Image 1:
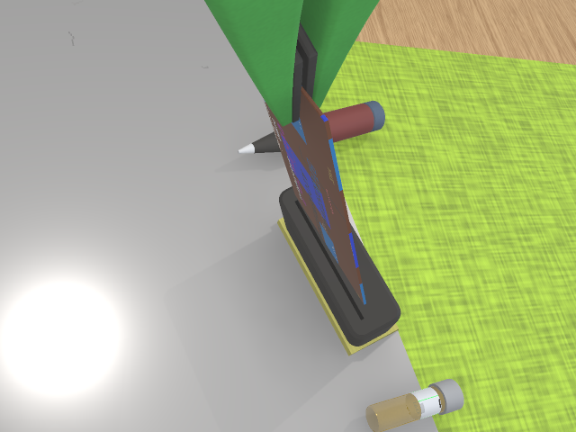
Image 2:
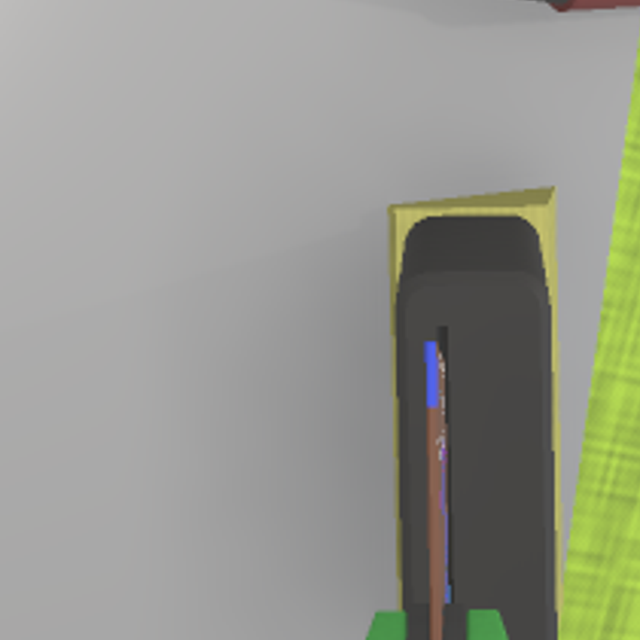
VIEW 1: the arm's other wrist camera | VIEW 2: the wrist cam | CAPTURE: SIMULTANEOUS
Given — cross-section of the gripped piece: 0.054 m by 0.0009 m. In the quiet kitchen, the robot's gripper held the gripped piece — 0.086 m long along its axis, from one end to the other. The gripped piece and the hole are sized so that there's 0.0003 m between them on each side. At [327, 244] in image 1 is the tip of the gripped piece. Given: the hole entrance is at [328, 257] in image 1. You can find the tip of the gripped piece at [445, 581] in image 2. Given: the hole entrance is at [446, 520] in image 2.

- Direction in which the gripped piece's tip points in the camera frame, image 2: [0.00, 0.25, 0.97]
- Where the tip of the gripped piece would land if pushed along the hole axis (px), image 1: [328, 257]
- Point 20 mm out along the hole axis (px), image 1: [327, 244]
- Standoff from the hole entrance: 20 mm
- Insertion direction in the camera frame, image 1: [0.08, 0.31, 0.95]
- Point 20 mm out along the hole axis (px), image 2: [445, 582]
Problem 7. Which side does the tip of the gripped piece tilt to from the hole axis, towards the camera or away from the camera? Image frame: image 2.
Away
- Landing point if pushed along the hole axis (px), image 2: [446, 520]
